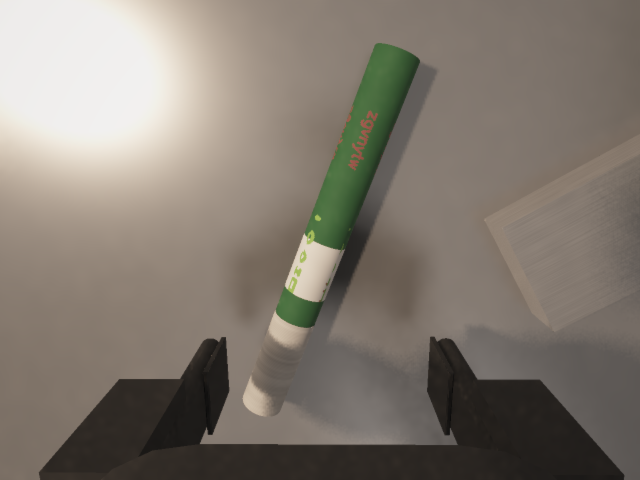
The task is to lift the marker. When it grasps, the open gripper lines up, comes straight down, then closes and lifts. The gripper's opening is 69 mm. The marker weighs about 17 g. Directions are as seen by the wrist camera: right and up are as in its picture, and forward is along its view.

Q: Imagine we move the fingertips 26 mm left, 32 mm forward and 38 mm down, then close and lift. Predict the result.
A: The fingers miss it, and close on air.

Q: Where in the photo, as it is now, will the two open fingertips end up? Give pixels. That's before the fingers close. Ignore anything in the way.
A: [182, 433] and [347, 433]

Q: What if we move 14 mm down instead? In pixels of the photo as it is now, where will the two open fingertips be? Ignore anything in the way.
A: [228, 405] and [428, 405]
